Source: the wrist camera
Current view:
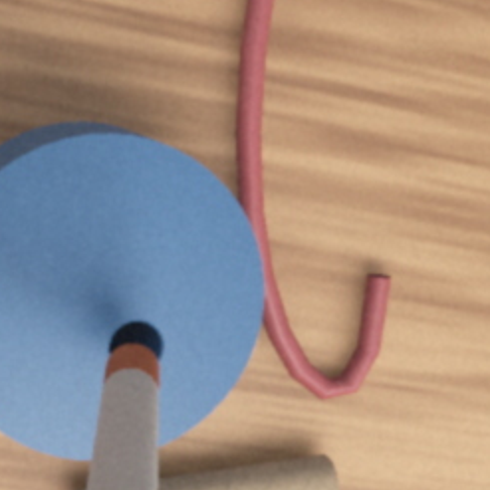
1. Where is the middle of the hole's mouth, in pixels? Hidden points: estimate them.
[136, 347]

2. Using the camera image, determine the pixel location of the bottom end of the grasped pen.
[132, 367]

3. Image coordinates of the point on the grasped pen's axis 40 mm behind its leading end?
[124, 457]

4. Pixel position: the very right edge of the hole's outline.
[162, 346]

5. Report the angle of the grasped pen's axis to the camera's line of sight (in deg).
21 deg

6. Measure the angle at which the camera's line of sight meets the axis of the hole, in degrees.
20 deg

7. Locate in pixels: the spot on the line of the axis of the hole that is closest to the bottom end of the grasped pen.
[148, 365]

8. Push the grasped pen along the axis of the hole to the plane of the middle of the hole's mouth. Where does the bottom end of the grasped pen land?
[120, 350]

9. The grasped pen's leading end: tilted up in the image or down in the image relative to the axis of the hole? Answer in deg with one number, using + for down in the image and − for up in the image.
-4

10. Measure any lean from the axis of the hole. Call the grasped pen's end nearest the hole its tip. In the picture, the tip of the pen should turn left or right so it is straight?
left

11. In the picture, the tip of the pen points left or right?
right

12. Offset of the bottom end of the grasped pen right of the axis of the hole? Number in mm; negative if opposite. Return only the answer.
-3
